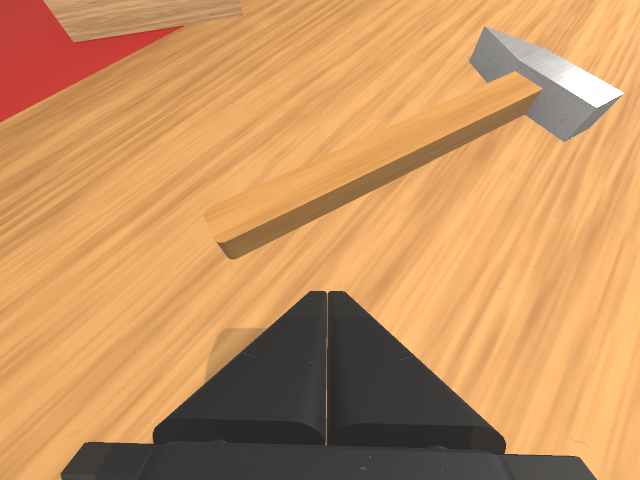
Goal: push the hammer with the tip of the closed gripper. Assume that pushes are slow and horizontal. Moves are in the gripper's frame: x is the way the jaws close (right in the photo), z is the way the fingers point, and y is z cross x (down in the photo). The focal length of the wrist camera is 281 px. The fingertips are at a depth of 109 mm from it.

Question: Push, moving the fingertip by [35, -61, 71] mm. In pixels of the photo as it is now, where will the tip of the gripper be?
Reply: [393, 134]

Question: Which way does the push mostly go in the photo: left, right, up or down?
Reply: up

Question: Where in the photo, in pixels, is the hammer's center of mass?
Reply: [522, 93]

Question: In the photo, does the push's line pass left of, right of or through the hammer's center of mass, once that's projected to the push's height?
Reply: Left of it

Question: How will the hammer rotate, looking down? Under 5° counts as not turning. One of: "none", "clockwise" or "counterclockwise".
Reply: clockwise
